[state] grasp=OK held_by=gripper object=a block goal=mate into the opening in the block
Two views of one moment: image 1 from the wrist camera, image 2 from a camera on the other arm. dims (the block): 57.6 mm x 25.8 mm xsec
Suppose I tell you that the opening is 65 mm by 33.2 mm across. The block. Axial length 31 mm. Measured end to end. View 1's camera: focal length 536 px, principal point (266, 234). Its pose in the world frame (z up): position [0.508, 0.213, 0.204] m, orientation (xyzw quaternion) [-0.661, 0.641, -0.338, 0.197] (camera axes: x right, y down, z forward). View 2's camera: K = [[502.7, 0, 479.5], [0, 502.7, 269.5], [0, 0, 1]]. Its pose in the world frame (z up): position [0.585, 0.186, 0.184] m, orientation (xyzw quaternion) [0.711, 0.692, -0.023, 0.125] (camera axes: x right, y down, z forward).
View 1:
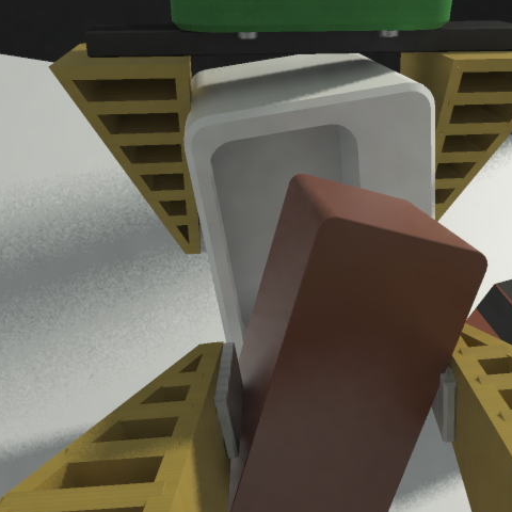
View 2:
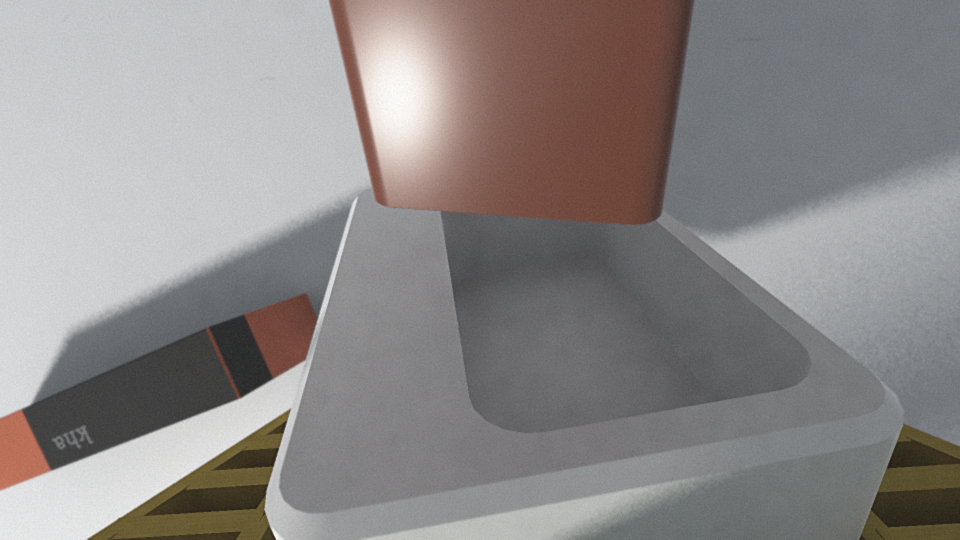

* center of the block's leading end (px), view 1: (313, 318)
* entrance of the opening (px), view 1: (297, 262)
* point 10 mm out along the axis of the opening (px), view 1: (304, 284)
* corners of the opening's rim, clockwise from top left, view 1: (204, 145), (356, 119), (371, 355), (250, 378)
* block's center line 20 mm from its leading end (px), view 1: (332, 369)
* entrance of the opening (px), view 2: (563, 253)
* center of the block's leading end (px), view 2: (556, 102)
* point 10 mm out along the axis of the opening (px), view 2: (561, 187)
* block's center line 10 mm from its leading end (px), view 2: (557, 17)
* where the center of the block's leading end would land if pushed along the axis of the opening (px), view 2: (561, 247)
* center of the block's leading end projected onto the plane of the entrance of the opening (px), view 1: (297, 269)

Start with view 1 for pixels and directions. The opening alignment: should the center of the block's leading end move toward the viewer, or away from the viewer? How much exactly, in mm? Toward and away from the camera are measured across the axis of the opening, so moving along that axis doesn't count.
toward, 2 mm

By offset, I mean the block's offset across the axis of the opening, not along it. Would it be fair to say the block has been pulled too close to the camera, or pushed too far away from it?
pushed

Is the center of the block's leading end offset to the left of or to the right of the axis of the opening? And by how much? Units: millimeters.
left, 1 mm

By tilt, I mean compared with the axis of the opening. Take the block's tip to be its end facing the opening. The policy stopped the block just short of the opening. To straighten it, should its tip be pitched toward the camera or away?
Its tip should be pitched toward the camera.

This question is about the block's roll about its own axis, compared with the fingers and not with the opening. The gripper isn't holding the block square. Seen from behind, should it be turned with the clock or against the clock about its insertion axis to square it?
It should be turned against the clock.

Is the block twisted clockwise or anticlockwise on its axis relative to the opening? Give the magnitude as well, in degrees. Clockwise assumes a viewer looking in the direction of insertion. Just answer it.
clockwise, 24°

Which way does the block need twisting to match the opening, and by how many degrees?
Counterclockwise, 24°
